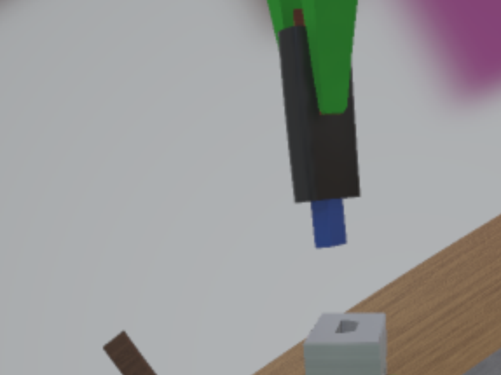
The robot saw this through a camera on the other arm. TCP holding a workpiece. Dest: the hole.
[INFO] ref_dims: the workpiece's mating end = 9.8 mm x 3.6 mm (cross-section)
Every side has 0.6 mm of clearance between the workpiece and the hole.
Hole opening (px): [347, 326]
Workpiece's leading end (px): [333, 245]
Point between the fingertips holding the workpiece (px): [320, 120]
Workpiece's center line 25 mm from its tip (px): [323, 140]
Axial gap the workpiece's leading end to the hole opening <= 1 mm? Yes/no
No
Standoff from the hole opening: 20.0 mm
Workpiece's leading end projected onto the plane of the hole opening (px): [336, 326]
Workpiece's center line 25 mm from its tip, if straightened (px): [331, 139]
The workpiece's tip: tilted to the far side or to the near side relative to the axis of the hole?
Near side
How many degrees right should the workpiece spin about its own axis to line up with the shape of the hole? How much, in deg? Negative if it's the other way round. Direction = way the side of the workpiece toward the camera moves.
27
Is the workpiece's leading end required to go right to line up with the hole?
Yes
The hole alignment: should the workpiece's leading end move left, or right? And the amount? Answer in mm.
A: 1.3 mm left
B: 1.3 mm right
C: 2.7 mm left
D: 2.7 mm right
D
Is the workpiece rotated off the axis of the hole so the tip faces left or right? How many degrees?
Right, 4°
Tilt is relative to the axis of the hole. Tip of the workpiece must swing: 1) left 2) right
1
